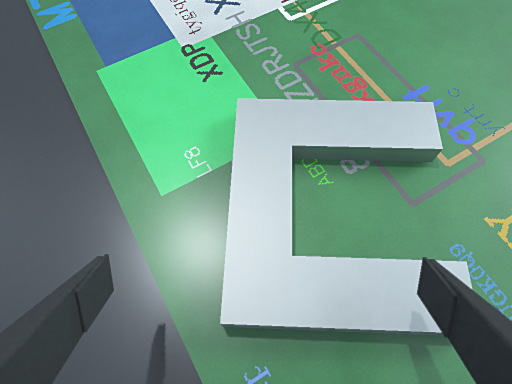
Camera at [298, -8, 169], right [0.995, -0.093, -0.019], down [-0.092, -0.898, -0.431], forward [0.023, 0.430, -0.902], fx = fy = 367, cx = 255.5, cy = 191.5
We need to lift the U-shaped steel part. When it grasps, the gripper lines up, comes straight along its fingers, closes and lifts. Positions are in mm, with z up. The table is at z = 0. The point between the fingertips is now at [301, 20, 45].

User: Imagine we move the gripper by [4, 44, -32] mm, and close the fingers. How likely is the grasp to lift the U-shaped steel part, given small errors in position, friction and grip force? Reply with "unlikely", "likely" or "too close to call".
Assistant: too close to call

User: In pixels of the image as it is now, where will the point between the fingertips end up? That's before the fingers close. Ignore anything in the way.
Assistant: [263, 196]
